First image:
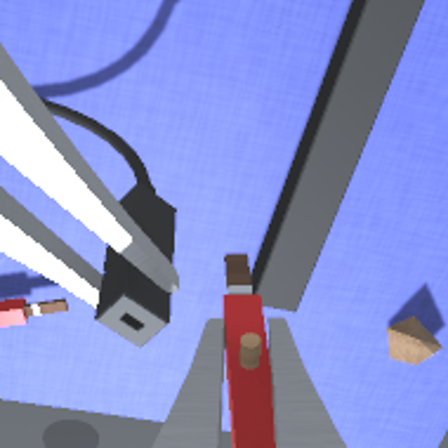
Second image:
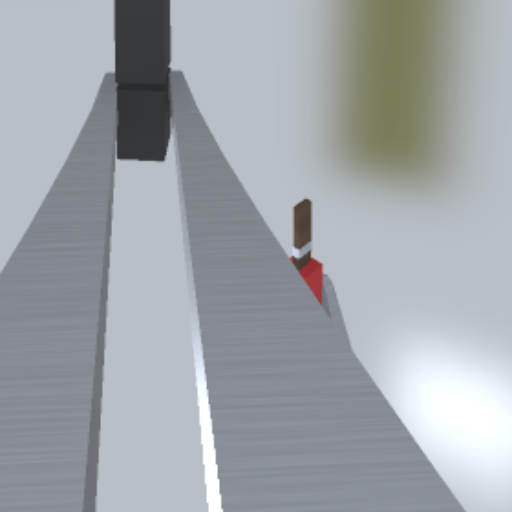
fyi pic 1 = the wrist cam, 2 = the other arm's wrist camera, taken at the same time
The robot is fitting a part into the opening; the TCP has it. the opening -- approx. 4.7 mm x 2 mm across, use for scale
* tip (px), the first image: x=236, y=256
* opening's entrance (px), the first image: x=132, y=322
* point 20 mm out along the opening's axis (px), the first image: x=123, y=396
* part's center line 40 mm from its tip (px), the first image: x=254, y=434
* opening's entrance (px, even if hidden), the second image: x=145, y=146
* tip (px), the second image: x=302, y=203
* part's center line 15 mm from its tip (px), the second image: x=302, y=269
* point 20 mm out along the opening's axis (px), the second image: x=146, y=234
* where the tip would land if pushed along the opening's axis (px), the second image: x=304, y=156
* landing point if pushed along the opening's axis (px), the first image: x=234, y=224
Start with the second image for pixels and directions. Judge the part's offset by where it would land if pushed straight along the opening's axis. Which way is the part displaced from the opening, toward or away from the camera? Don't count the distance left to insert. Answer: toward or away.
toward
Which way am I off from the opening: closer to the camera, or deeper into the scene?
Closer to the camera.
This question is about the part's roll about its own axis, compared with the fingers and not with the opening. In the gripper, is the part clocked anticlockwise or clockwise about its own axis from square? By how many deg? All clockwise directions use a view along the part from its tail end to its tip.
Can't tell exactly from this view: somewhere between 8.0° clockwise and 22.0° anticlockwise. I'd look again from closer, or from another side.
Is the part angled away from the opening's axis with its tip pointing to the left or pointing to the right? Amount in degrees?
left, 1.2°
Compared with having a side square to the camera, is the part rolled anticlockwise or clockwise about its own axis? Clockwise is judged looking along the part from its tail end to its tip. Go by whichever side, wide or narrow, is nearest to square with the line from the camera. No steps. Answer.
anticlockwise
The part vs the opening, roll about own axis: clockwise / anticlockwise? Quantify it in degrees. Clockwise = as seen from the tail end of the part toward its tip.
Unclear from this view: somewhere between 23.0° anticlockwise and 53.0° anticlockwise. I'd look again from closer, or from another side.
